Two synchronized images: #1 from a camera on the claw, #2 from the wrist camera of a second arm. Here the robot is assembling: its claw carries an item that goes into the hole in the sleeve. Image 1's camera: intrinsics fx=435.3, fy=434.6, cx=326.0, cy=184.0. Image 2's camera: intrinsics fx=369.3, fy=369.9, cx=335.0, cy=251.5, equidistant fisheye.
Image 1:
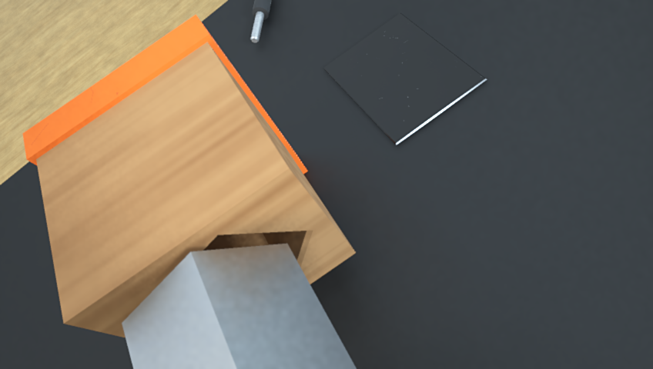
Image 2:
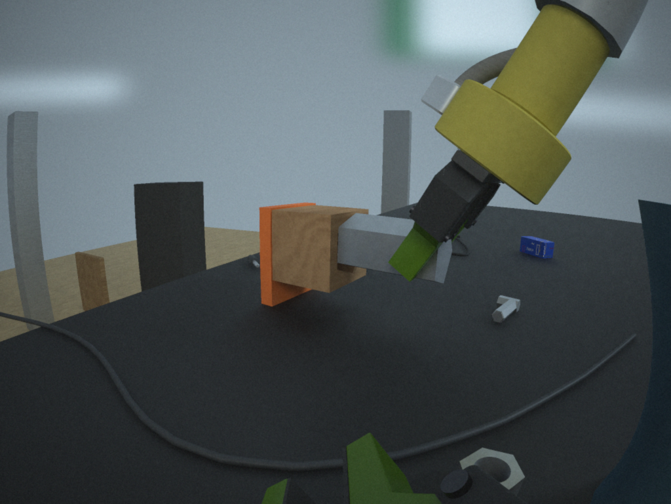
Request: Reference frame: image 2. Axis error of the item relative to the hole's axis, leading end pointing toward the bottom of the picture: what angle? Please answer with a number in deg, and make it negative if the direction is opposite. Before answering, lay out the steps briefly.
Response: Leading end at (350, 241)
50 mm back along its center line: (420, 252)
If it were straight, that would be at (421, 250)
The difference has a component of 1.8 px toward the bottom of the picture
At about 1.63 px/mm, that's 1.8 / 1.63 = 1.1 mm
Its rear end leans asin(1.1 / 50) = 1° that way, so its leading end points toward the top of the picture
Answer: -1
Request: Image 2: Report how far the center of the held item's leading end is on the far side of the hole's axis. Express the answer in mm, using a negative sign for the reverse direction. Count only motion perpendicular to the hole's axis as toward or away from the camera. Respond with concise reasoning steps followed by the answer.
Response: Image 2: leading end at (350, 241), hole at (350, 248)
Image 1: leading end at (215, 292), hole at (239, 281)
Let g be the gap along the axis, d the offset away from image 2's camera, and s the offset downward in image 2
s ≈ -4.6 mm
In image 2 it looks -0.7 mm out along the axis: 0.88 g + 0.47 d = -0.7
In image 1 it looks -5.7 mm across the axis (right is positive): 0.99 d + 0.1 s = -5.7
Solving: g = 2.0 mm, d = -5.3 mm
Answer: -5.3
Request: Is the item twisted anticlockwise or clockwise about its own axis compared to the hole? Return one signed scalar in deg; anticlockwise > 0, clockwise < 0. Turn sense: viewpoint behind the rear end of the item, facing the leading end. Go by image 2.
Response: 0
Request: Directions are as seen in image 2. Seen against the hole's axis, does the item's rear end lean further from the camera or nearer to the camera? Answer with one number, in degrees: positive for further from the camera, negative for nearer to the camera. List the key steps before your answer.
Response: If it were straight, the item would be seen about 62° from end-on
It's seen about 61° from end-on
Its rear end leans 62 - 61 = 1° nearer to the camera, so its leading end points further from the camera
Answer: -1
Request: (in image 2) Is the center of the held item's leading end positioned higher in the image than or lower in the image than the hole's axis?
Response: higher
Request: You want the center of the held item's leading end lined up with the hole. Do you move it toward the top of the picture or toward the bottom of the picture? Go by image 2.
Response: down
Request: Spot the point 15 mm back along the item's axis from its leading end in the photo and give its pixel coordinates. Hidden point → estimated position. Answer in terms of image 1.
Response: (239, 352)
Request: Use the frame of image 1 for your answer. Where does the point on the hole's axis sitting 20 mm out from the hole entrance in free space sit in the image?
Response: (273, 356)
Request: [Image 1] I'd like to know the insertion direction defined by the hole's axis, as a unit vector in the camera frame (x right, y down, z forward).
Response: [-0.48, -0.69, 0.55]
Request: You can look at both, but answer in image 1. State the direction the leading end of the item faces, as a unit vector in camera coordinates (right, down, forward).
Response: [-0.47, -0.70, 0.53]
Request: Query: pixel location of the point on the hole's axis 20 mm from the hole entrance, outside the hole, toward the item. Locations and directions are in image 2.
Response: (376, 251)
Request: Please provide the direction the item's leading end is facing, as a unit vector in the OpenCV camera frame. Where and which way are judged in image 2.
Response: [-0.85, -0.15, 0.51]
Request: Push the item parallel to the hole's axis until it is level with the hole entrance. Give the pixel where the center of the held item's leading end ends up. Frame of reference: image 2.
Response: (347, 241)
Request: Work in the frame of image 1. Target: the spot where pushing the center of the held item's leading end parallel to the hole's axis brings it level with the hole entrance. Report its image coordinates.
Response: (212, 284)
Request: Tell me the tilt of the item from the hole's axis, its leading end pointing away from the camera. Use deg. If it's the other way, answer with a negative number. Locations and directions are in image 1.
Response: -1
